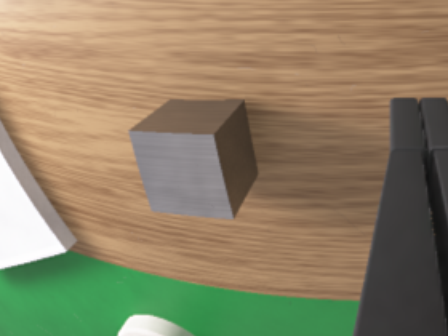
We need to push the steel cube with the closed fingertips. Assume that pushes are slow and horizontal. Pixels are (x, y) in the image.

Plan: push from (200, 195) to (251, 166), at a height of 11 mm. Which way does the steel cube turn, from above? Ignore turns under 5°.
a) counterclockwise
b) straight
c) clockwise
a

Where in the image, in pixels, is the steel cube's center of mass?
(197, 155)

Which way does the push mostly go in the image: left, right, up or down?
right
